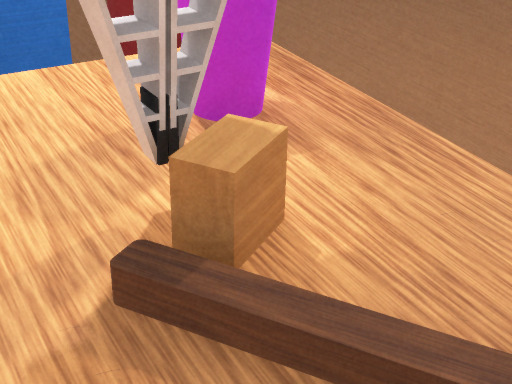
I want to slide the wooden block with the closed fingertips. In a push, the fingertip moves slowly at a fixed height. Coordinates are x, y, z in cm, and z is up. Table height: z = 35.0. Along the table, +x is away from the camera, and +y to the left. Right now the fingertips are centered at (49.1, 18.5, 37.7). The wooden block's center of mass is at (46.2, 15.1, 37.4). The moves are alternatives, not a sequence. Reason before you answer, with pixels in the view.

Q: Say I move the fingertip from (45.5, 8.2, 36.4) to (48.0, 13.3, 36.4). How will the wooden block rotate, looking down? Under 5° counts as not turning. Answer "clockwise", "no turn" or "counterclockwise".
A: Center of mass: (230, 190)
Path: (384, 221) to (269, 192)
Looking along the push, its line passes 2.4 cm right of the center of mass.
Pushing on the right turns it counterclockwise.
Answer: counterclockwise

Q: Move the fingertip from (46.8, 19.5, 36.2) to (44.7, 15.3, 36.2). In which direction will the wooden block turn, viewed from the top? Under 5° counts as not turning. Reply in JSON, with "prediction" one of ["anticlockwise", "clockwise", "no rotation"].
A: Center of mass: (230, 190)
Path: (136, 207) to (225, 233)
Looking along the push, its line passes 1.5 cm right of the center of mass.
Pushing on the right turns it counterclockwise.
Answer: {"prediction": "anticlockwise"}
